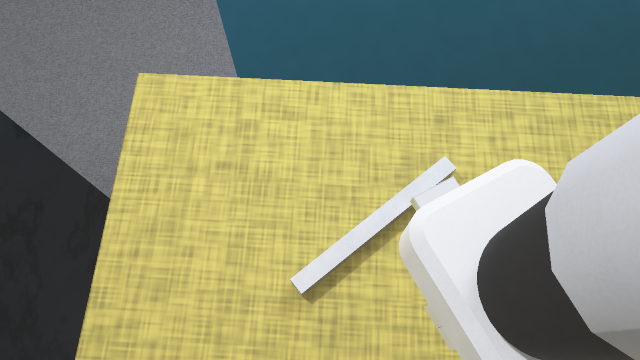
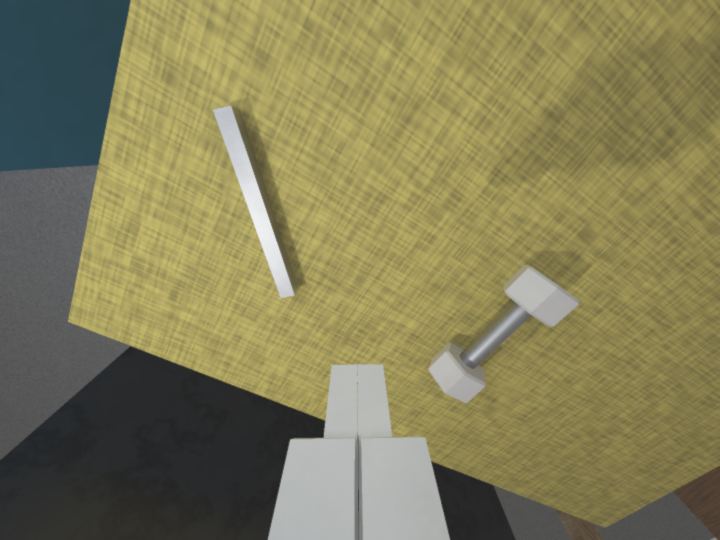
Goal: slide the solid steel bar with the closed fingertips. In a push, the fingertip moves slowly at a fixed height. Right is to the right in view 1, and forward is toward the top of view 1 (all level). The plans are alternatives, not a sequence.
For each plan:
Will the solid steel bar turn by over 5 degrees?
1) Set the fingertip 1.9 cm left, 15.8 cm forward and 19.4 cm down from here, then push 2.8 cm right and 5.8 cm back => Yes
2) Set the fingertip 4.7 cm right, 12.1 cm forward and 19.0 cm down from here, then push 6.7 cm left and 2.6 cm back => No
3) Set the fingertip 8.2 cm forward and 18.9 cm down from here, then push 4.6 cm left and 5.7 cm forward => Yes
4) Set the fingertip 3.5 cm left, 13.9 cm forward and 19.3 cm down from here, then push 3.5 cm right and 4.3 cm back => Yes
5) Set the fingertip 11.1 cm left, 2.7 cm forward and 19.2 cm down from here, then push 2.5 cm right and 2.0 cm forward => No
